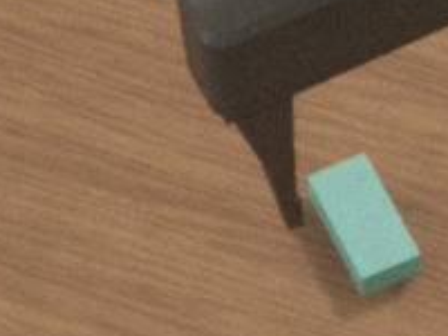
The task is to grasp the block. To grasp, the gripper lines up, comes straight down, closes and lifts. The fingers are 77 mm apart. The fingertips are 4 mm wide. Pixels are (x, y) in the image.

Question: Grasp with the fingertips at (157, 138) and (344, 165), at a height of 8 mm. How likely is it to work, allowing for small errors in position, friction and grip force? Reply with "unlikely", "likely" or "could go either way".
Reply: unlikely
